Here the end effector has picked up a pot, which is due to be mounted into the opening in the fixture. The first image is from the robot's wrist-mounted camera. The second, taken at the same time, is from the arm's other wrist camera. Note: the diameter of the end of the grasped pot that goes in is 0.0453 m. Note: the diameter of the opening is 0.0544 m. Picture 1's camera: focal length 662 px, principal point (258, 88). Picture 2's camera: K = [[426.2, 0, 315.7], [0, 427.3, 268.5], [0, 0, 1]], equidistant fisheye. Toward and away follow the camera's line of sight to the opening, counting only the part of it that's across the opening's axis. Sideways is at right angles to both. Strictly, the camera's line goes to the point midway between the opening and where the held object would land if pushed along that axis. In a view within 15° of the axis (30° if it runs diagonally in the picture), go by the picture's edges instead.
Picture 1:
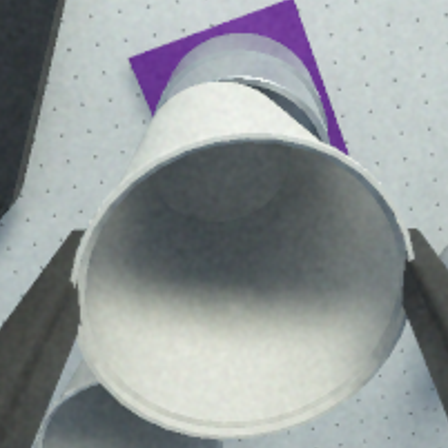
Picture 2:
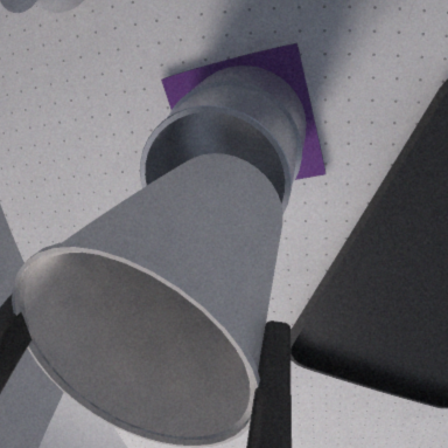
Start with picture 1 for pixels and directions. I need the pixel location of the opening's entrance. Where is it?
(239, 167)

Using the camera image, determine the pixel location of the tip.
(219, 154)

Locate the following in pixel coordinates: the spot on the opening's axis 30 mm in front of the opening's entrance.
(237, 208)

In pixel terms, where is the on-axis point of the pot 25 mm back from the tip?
(225, 188)

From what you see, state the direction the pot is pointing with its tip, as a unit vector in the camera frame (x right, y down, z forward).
[-0.13, -0.26, 0.96]

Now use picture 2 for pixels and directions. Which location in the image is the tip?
(222, 212)

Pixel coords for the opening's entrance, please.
(212, 182)

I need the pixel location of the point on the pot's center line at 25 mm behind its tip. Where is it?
(197, 249)

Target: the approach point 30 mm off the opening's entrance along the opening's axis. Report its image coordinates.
(190, 223)

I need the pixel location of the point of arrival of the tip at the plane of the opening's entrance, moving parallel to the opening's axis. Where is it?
(227, 201)

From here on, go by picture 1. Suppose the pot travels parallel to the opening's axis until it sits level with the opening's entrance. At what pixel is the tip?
(220, 145)

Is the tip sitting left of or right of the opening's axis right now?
left

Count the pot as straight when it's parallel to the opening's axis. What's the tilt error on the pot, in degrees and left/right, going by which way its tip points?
7° left

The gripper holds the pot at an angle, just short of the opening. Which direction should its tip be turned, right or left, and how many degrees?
Right, 7 degrees

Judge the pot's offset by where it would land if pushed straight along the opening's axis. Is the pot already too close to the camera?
Yes

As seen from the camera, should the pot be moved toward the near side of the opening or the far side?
far
